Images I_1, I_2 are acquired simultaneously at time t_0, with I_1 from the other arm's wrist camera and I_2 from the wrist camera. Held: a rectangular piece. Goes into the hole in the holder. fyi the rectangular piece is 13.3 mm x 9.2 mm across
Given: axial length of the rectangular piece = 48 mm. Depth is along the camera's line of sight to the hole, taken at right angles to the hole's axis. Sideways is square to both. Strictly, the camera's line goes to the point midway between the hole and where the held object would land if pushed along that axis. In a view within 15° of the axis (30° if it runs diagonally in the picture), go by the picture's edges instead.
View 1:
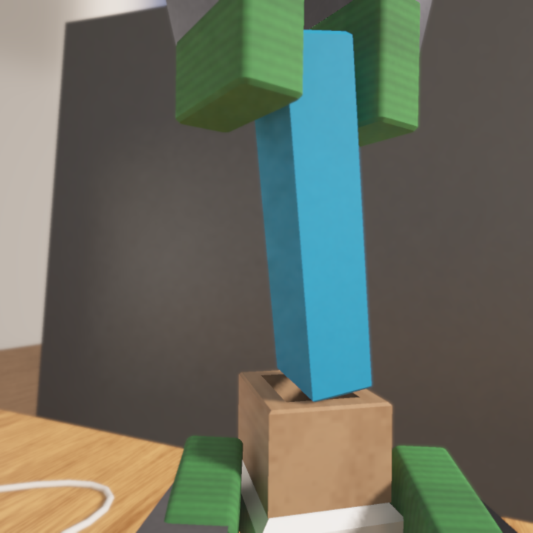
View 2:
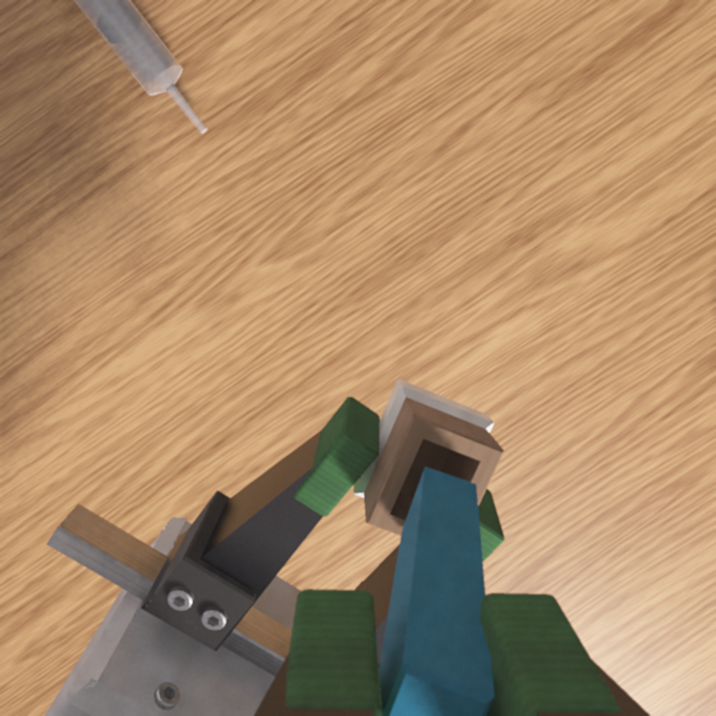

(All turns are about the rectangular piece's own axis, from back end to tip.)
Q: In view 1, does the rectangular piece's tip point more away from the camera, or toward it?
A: away
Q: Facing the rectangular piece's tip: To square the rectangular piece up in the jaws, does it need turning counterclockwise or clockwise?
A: clockwise
